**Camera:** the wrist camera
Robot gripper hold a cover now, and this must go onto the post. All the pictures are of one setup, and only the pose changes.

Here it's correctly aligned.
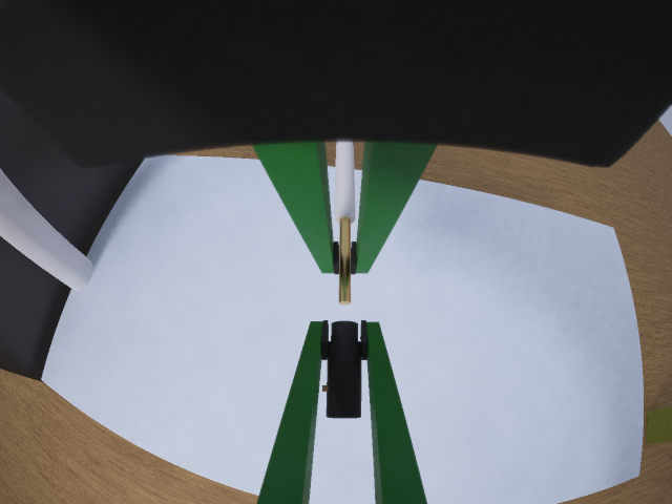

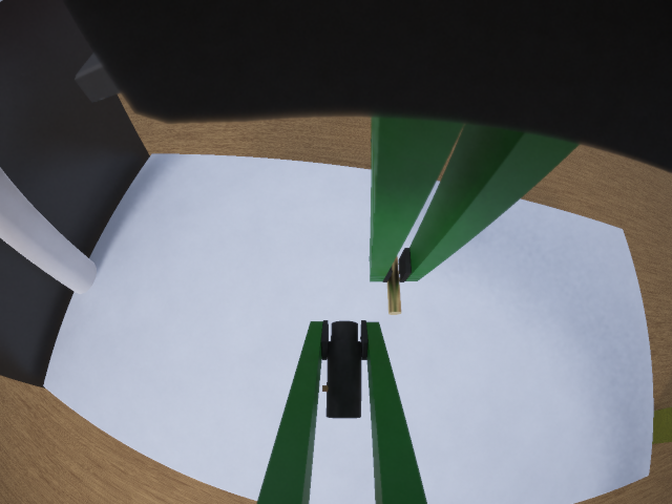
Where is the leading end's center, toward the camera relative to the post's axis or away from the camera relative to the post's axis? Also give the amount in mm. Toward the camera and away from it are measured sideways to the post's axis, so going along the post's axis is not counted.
7.0 mm away
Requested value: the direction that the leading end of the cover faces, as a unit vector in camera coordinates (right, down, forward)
[0.02, -0.89, 0.45]

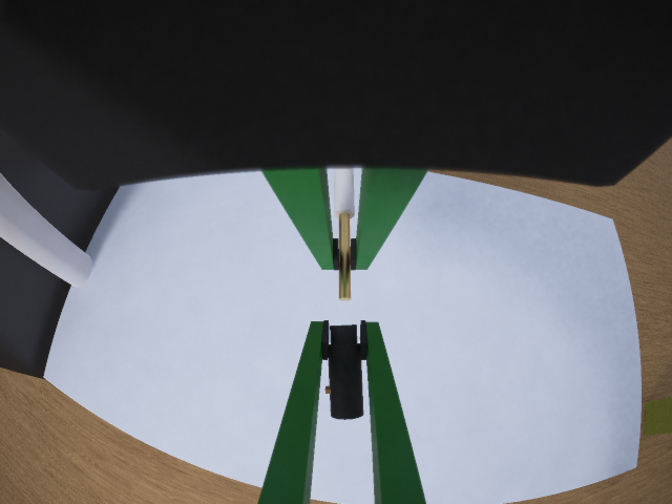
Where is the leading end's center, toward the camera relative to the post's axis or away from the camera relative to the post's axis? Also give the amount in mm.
0.9 mm toward
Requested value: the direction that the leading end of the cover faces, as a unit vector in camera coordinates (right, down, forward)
[-0.04, -0.97, 0.24]

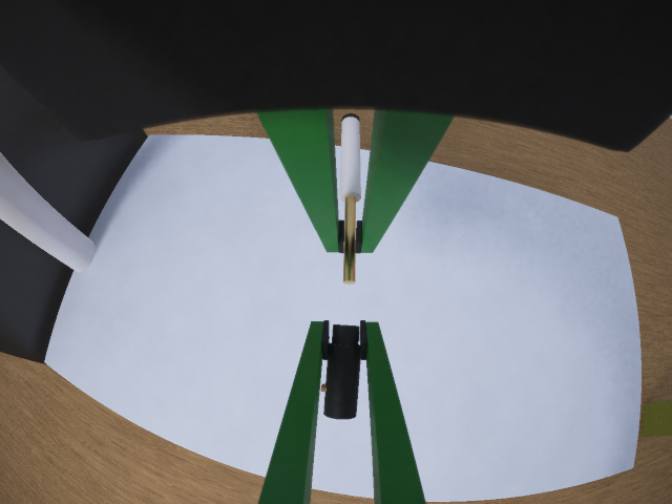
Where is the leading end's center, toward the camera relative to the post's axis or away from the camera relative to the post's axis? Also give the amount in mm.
3.0 mm away
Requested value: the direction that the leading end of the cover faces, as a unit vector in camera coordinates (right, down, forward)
[0.07, -0.97, 0.23]

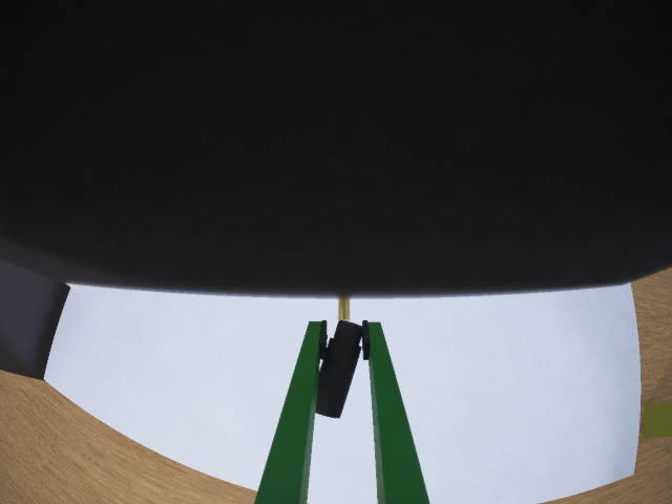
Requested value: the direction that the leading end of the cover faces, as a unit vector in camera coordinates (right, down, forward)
[0.29, -0.89, 0.36]

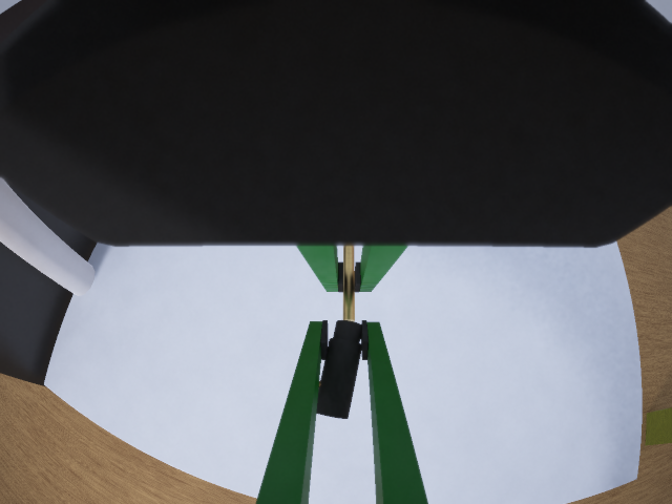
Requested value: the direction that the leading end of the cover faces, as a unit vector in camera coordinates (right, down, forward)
[0.20, -0.88, 0.44]

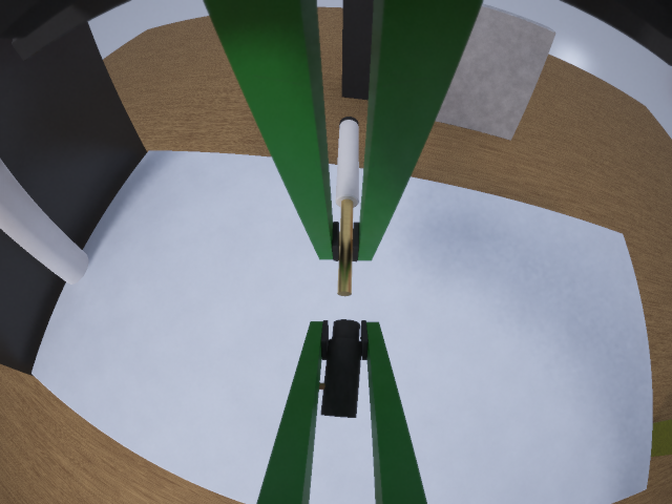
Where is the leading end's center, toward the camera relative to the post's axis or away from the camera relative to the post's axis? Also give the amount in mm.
20.4 mm away
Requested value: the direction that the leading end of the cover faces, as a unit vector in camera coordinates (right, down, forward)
[0.09, -0.86, 0.50]

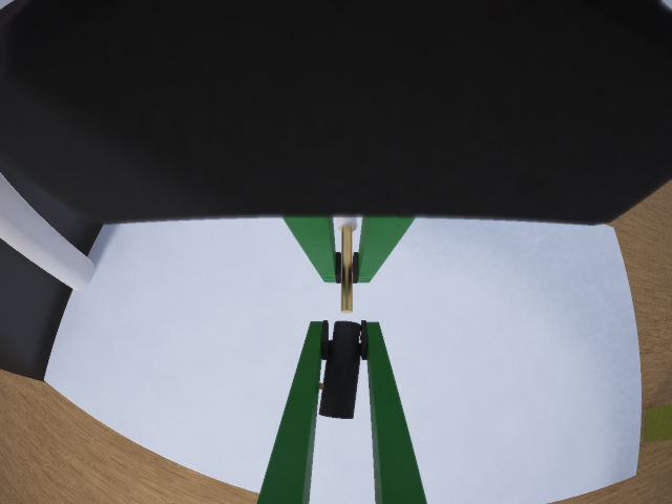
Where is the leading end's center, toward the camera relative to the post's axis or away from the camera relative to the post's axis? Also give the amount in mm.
4.2 mm toward
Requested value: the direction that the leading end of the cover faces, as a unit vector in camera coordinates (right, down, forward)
[0.13, -0.89, 0.43]
